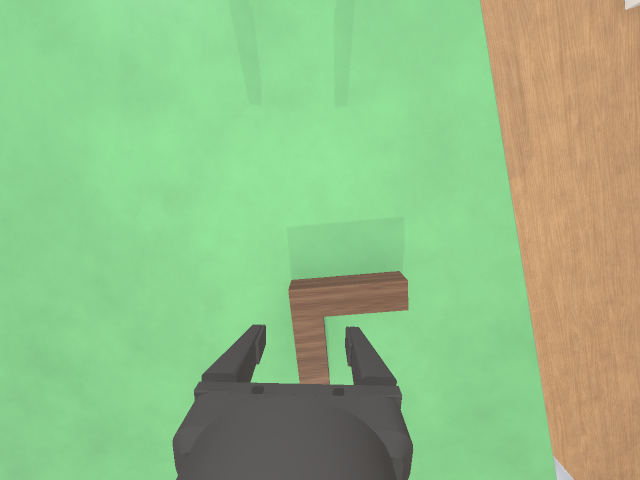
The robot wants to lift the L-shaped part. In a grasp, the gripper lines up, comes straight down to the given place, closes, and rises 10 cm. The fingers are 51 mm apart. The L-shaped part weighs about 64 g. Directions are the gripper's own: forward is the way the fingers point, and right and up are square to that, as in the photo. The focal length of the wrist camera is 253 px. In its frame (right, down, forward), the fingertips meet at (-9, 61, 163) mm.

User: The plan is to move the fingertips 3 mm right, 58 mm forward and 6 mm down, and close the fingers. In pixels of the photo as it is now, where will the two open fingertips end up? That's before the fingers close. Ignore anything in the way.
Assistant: (283, 302) and (342, 303)

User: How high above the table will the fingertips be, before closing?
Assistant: 13 mm

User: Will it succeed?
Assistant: No.
